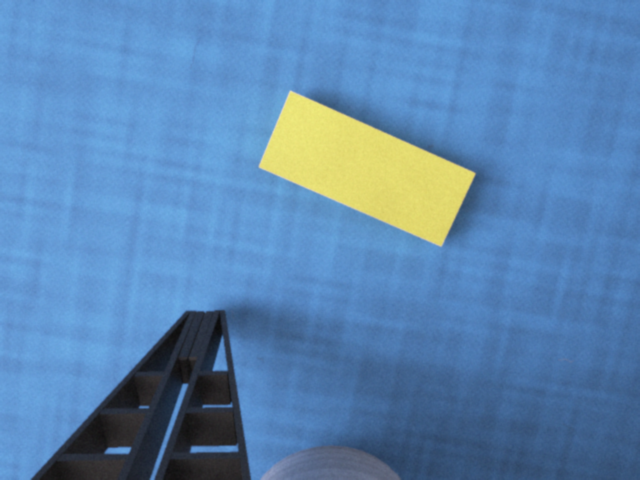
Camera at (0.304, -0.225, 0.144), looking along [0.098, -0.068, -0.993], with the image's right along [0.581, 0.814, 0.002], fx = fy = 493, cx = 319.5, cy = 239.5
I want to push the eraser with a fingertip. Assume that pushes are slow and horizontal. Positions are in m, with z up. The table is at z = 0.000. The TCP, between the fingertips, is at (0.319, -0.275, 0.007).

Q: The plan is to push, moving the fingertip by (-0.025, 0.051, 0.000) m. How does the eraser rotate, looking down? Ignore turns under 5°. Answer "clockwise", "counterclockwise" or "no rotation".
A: clockwise

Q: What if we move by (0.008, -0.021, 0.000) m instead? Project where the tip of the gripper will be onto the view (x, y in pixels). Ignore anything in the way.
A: (167, 385)
